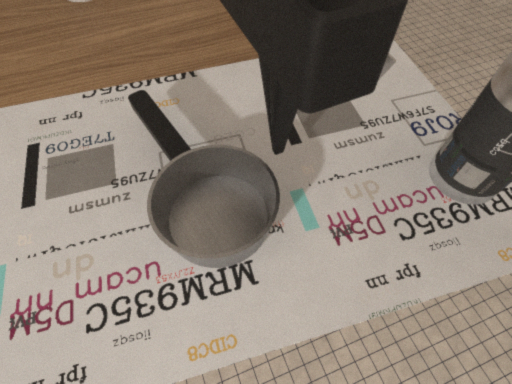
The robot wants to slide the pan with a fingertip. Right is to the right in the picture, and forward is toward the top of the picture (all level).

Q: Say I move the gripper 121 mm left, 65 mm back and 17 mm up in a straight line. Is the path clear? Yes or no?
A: No
